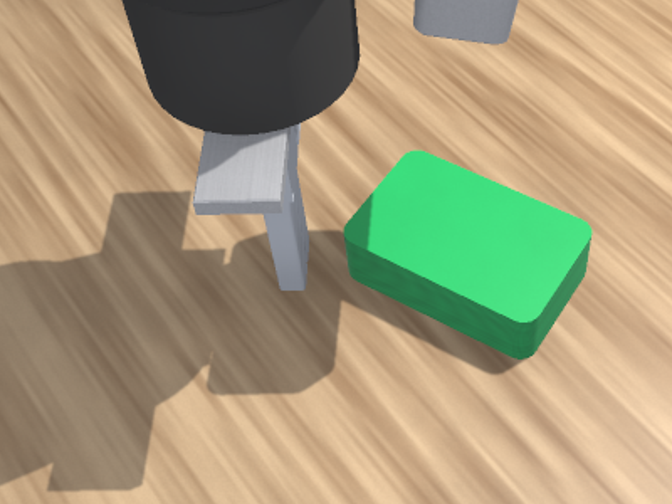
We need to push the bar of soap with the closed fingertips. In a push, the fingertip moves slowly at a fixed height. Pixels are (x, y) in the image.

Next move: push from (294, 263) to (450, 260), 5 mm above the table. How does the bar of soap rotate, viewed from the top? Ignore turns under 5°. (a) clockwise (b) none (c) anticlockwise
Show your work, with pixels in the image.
In the image, it goes mostly right.
The center of mass is at (466, 250). Projected to the push's height, it's at (466, 261).
The push's line passes through the center of mass.
Pushing right, through the center of mass, slides it with almost no turn.
Answer: b
